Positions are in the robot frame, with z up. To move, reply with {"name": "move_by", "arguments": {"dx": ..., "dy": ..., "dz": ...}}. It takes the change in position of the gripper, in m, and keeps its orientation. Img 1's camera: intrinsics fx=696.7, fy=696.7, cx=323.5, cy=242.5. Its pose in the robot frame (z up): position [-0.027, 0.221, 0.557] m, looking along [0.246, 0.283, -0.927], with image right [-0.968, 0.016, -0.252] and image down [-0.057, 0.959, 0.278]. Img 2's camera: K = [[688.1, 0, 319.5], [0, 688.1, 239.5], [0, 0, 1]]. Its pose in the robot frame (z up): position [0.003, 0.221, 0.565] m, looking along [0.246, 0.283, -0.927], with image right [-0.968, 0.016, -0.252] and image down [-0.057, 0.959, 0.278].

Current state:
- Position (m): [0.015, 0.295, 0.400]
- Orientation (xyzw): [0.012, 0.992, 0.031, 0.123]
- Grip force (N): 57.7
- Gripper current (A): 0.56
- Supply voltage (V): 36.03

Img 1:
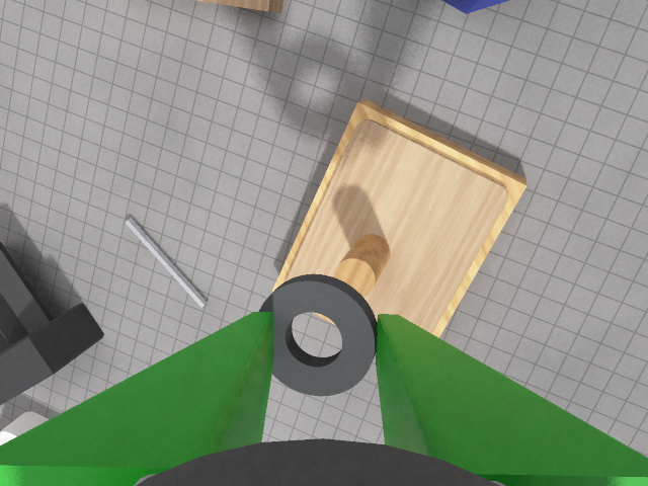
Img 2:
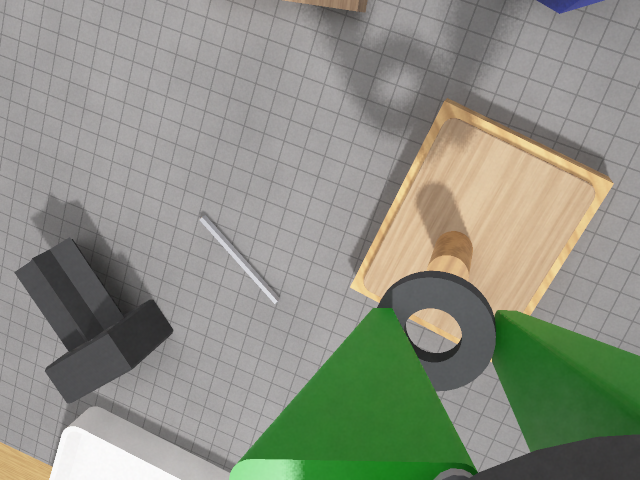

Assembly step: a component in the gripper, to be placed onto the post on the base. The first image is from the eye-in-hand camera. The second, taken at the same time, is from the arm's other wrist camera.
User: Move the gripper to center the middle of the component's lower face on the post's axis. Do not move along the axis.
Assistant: {"name": "move_by", "arguments": {"dx": 0.000, "dy": 0.001, "dz": 0.000}}
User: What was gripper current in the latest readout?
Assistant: 0.56 A
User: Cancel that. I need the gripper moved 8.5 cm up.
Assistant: {"name": "move_by", "arguments": {"dx": 0.000, "dy": 0.000, "dz": 0.085}}
